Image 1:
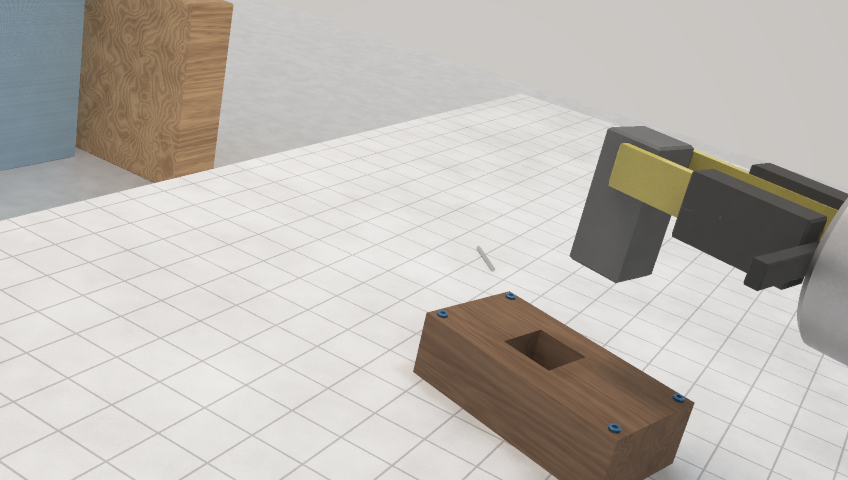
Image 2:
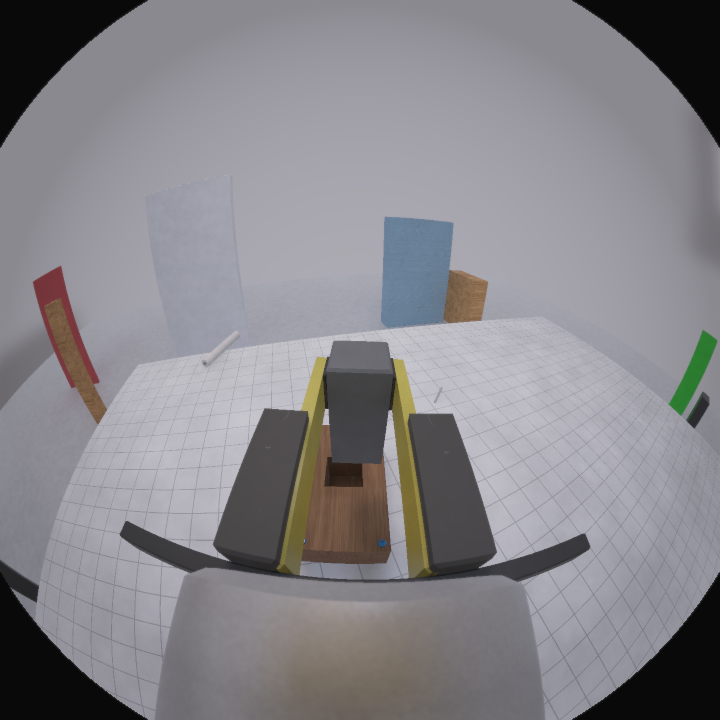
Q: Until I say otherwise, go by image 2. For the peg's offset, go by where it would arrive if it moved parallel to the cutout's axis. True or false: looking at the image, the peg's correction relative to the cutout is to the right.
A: False
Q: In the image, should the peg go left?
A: Yes
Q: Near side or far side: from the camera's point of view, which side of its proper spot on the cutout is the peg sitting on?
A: Near side
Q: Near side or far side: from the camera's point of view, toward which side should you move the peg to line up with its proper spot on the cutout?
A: Far side
